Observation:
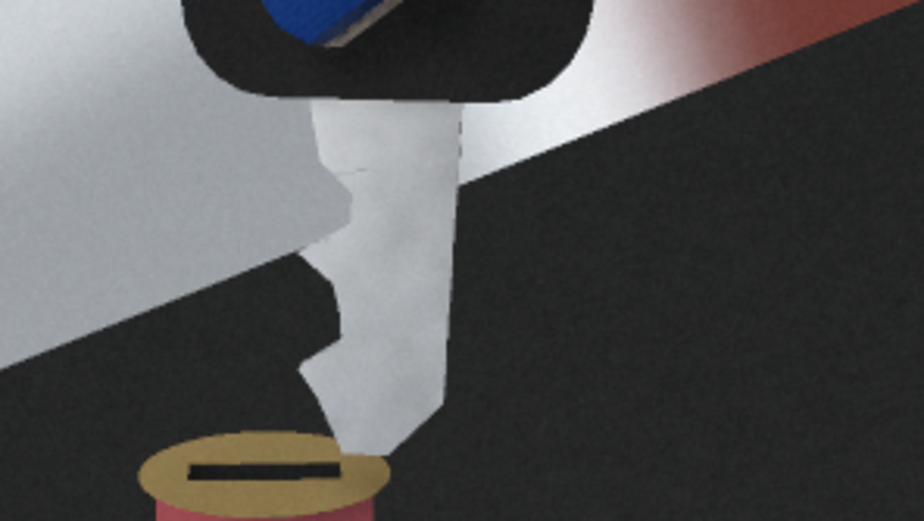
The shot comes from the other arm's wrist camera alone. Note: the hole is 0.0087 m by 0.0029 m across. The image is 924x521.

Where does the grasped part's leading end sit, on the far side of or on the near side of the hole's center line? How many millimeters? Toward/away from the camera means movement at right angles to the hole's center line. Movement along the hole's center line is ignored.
0.3 mm to the far side
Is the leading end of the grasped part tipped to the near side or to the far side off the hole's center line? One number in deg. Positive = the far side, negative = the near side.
-7
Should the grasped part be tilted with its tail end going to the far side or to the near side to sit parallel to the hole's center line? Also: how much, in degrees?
7° to the near side
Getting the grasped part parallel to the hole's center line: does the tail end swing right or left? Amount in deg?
2° left
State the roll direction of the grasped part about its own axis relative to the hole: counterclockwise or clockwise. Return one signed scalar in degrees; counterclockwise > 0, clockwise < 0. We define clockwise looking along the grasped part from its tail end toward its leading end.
-8
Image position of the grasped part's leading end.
[366, 449]
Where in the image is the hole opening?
[264, 472]
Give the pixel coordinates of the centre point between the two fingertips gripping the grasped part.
[430, 8]
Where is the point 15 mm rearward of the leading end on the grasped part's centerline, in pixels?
[379, 166]
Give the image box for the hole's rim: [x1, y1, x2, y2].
[187, 462, 342, 481]
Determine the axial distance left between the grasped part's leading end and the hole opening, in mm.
1.2
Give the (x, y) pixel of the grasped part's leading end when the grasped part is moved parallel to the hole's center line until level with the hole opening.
[366, 470]
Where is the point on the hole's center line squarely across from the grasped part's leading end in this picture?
[264, 451]
